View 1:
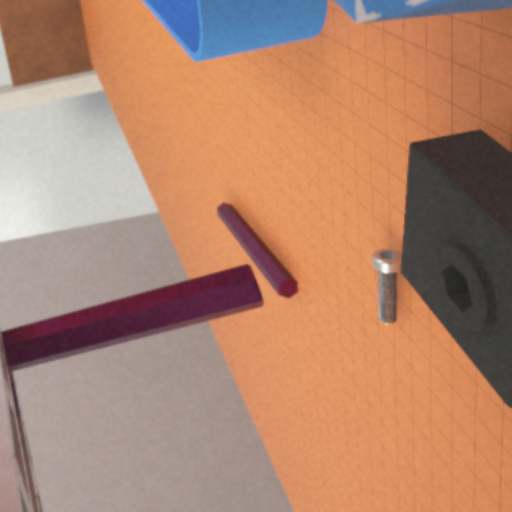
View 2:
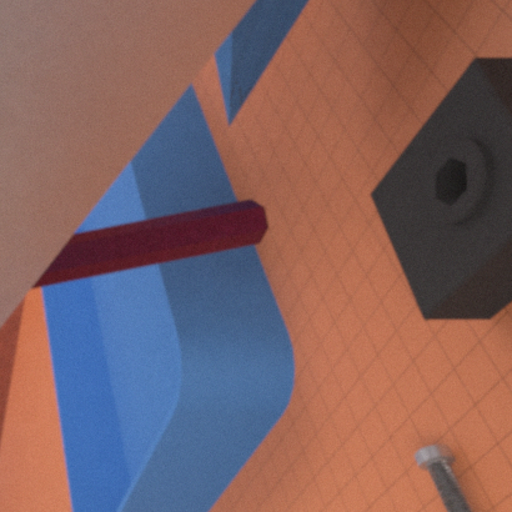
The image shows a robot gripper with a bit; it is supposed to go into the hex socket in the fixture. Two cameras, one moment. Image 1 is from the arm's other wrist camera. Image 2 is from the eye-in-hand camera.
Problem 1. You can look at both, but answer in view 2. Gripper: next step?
Swing the bit's back end 10.7° toward the top of the picture and 4.4° to the far side, pivoting on its tip. Move the bit 6.7 mm toward the top of the picture and 6.4 mm to the near side. Then guide it straight in.
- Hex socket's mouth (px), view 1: [456, 287]
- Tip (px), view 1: [257, 284]
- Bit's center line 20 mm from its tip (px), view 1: [149, 313]
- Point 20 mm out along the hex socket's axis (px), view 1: [331, 308]
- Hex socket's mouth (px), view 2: [450, 181]
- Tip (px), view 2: [258, 220]
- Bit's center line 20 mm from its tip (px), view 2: [150, 242]
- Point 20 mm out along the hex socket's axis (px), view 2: [332, 181]
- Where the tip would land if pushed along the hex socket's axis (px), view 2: [420, 220]
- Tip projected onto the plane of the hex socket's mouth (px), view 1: [425, 255]

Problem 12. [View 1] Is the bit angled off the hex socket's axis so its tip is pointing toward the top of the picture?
Yes

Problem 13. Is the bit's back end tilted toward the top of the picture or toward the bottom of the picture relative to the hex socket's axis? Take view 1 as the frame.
Down
